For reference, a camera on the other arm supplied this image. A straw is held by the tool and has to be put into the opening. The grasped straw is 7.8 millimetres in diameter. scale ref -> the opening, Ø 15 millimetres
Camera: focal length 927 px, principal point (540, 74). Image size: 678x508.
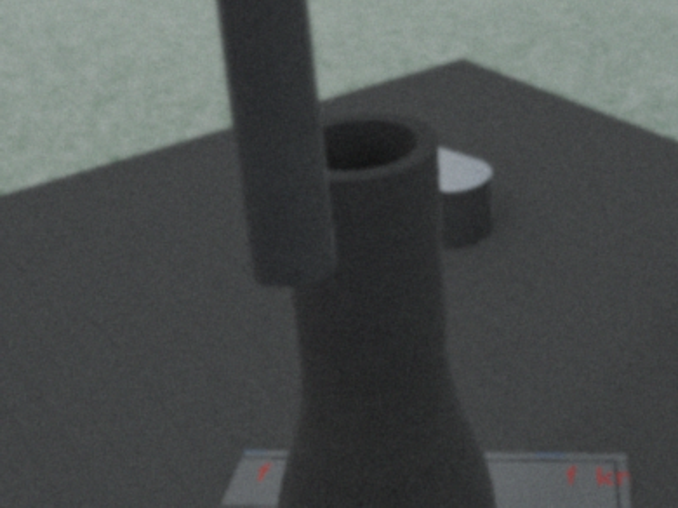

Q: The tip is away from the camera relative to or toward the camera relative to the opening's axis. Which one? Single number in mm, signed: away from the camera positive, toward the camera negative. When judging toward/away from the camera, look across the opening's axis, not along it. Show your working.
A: Tip at (294, 269), opening at (357, 143)
Gap along the axis ≈ 0.8 mm
Pushed straight in, it lands at (295, 276)
Its miss has a component of 121.9 px toward the camera
Scale that way ≈ 4.24 px/mm
Offset = 121.9 / 4.24 = 28.8 mm
So: -28.8
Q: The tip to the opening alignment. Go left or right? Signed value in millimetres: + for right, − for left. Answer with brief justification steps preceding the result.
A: Tip at (294, 269), opening at (357, 143)
Gap along the axis ≈ 0.8 mm
Pushed straight in, it lands at (295, 276)
Its miss has a component of 73.4 px left
Scale that way ≈ 9.38 px/mm
Offset = 73.4 / 9.38 = 7.8 mm
So: 7.8
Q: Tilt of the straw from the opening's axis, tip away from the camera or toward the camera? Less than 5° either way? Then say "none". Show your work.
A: Tip at (294, 269)
20 mm back along its center line: (269, 61)
If it were straight, that would be at (271, 70)
The difference has a component of 11.9 px away from the camera
At about 3.74 px/mm, that's 11.9 / 3.74 = 3.2 mm
Its top leans asin(3.2 / 20) = 9° that way, so its tip points toward the camera
So: Toward
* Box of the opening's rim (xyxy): [296, 120, 418, 170]
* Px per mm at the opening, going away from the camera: 3.3
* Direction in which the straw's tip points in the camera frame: [0.06, 0.98, 0.20]
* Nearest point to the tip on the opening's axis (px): (357, 138)
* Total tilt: 9°
